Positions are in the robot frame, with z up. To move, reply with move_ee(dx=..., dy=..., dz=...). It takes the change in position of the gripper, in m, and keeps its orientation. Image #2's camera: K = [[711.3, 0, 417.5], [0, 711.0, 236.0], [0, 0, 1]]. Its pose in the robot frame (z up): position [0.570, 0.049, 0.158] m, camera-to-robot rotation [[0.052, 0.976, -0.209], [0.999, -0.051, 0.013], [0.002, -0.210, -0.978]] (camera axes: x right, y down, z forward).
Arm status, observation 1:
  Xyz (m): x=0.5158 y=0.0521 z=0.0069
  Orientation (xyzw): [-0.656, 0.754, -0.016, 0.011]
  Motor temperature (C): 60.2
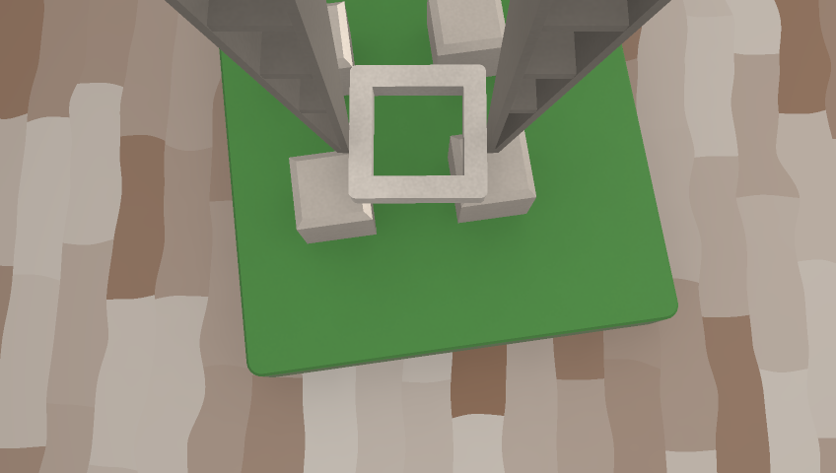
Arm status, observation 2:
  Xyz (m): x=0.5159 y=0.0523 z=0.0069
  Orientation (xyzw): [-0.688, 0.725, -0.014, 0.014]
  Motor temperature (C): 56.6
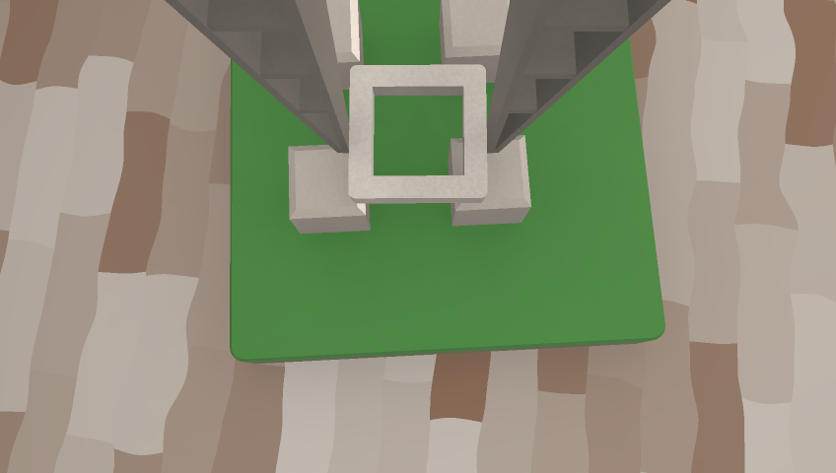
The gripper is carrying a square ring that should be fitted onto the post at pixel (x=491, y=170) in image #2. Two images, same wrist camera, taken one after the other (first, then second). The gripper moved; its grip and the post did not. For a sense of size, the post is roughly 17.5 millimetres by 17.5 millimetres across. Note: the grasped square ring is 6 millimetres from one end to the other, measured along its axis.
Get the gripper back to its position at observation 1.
move_ee(dx=-0.0001, dy=-0.0002, dz=0.0000)
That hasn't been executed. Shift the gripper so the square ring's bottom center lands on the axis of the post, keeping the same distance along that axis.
move_ee(dx=0.0079, dy=0.0165, dz=0.0000)
